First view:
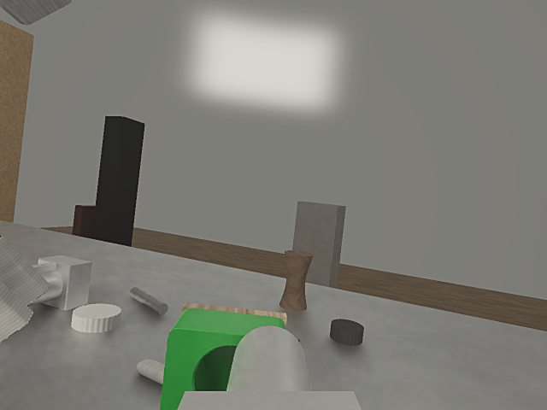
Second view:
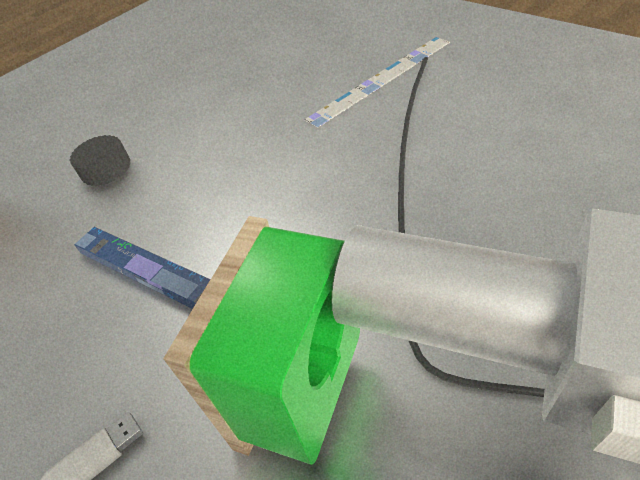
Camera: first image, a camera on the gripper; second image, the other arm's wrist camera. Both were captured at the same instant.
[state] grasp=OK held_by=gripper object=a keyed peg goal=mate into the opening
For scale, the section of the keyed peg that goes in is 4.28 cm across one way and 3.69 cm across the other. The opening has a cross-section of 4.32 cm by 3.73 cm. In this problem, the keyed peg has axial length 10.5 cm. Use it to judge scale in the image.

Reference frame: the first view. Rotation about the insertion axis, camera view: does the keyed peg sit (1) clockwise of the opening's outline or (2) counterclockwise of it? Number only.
2
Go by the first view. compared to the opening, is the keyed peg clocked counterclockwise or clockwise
counterclockwise
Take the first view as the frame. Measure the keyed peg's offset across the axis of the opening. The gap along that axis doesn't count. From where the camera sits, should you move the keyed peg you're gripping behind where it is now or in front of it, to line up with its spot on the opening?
Behind
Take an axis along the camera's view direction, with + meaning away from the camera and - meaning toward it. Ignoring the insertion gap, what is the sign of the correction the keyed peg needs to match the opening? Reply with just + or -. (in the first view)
+
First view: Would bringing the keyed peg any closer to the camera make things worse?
Yes
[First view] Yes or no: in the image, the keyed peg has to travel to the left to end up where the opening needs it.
Yes
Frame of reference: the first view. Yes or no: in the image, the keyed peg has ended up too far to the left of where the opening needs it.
No
